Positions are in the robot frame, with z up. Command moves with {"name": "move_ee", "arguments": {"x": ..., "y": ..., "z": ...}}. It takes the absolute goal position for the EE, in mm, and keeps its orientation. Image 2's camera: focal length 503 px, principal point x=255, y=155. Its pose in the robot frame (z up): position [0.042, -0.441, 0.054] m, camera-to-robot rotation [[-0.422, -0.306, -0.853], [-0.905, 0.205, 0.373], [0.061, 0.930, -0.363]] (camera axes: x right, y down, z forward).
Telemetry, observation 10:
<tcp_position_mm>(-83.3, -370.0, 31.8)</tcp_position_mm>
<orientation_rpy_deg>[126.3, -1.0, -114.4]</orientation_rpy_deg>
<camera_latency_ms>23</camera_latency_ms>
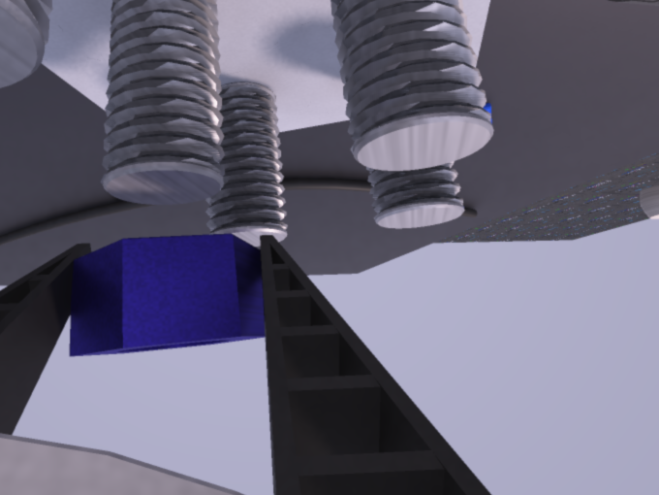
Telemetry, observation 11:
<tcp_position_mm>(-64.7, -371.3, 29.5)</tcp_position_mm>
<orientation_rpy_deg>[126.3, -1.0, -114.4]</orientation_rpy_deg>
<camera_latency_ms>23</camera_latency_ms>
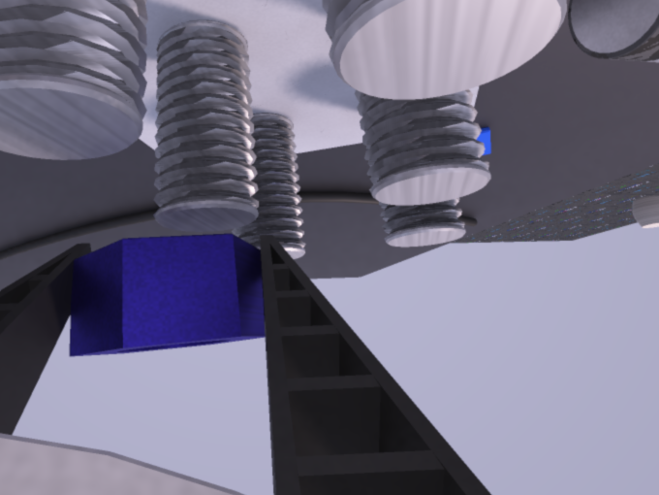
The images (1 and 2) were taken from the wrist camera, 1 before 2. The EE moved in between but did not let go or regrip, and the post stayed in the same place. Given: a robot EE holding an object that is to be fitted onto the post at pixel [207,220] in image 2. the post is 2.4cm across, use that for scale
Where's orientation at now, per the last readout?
[126.3, -1.0, -114.4]
